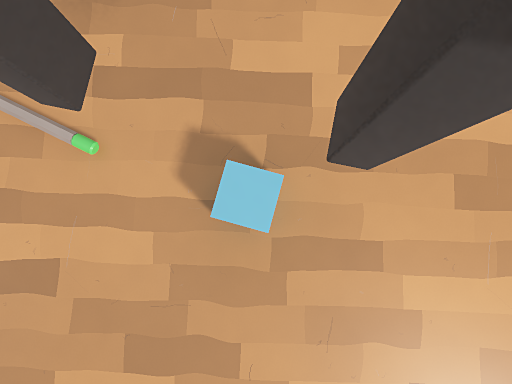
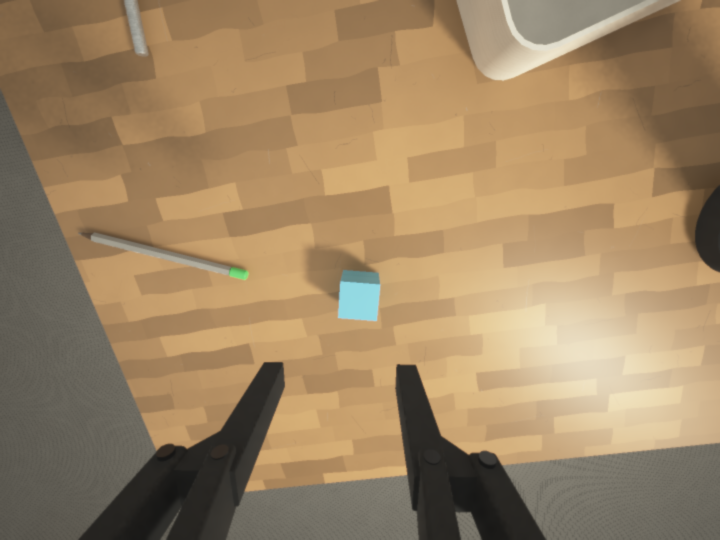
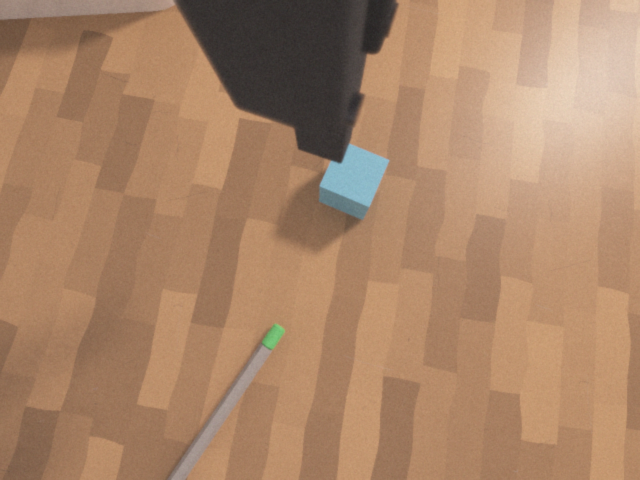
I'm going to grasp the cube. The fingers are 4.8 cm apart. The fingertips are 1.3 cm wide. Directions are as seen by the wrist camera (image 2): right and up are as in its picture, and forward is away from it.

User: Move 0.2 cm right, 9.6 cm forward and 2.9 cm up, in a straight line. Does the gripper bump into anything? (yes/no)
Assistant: no

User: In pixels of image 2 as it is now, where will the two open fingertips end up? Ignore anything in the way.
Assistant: (318, 292) and (383, 293)
